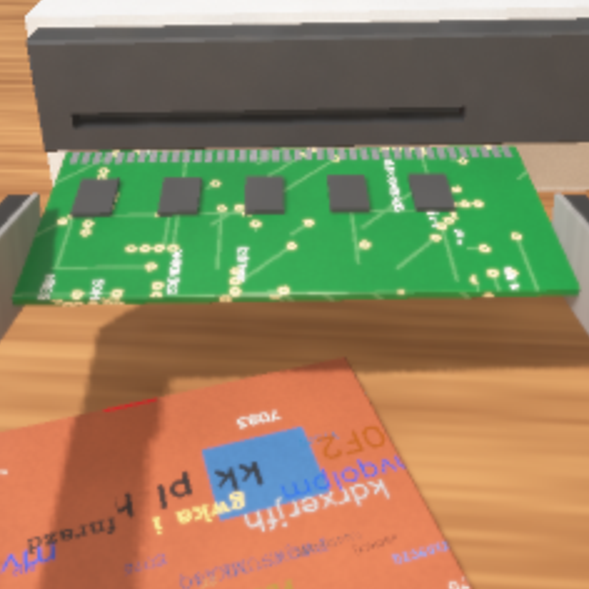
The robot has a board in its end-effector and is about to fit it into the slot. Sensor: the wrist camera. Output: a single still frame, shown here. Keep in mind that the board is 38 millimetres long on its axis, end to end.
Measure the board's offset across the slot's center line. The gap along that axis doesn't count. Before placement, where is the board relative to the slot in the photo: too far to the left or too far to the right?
It's too far to the right.
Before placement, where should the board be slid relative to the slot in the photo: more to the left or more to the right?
It should be slid more to the left.
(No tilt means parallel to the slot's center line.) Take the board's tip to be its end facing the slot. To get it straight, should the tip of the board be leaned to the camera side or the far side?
Lean it 8° to the far side.
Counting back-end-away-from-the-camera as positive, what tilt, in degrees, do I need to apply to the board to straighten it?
-8 degrees
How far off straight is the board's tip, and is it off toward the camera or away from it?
8°, toward the camera
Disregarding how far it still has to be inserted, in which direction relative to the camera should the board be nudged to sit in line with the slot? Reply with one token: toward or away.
away
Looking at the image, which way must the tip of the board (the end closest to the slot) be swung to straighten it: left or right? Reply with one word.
right
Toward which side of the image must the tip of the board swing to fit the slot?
Right
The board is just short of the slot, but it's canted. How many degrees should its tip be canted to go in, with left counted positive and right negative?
-2°
